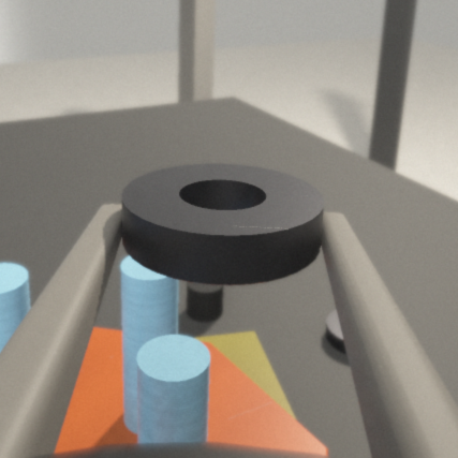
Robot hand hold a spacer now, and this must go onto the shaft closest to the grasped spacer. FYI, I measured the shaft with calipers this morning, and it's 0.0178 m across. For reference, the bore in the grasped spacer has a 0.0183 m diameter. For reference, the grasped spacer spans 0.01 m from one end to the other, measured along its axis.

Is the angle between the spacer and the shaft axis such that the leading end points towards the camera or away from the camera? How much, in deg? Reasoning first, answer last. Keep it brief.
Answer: Leading end at (221, 238)
10 mm back along its center line: (222, 194)
If it were straight, that would be at (222, 195)
The difference has a component of 0.9 px away from the camera
At about 1.9 px/mm, that's 0.9 / 1.9 = 0.5 mm
Its upper end leans asin(0.5 / 10) = 3° that way, so its leading end points towards the camera
Answer: 3 degrees towards
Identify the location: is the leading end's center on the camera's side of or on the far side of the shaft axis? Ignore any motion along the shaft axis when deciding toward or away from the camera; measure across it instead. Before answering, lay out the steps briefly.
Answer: Leading end at (221, 238), shaft at (173, 356)
Gap along the axis ≈ 36.2 mm
Pushed straight on, it lands at (216, 379)
Its miss has a component of 21.8 px towards the camera
Scale that way ≈ 2.76 px/mm
Offset = 21.8 / 2.76 = 7.9 mm
Answer: Camera's side
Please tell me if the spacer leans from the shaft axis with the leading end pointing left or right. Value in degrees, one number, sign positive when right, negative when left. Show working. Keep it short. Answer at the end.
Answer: Leading end at (221, 238)
10 mm back along its center line: (222, 194)
If it were straight, that would be at (222, 195)
The difference has a component of 0.0 px right
At about 4.78 px/mm, that's 0.0 / 4.78 = 0.0 mm
Its upper end leans asin(0.0 / 10) = 0° that way
Answer: 0
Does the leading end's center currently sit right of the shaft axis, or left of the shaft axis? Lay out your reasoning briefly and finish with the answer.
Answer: Leading end at (221, 238), shaft at (173, 356)
Gap along the axis ≈ 36.2 mm
Pushed straight on, it lands at (216, 379)
Its miss has a component of 43.1 px right
Scale that way ≈ 4.22 px/mm
Offset = 43.1 / 4.22 = 10.2 mm
Answer: Right
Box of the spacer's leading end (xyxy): [122, 202, 320, 286]
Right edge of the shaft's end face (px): (210, 357)
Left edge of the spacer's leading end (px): (122, 236)
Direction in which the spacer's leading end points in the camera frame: [-0.03, 0.96, 0.26]
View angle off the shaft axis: 53 degrees
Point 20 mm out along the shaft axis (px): (174, 284)
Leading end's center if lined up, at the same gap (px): (175, 221)
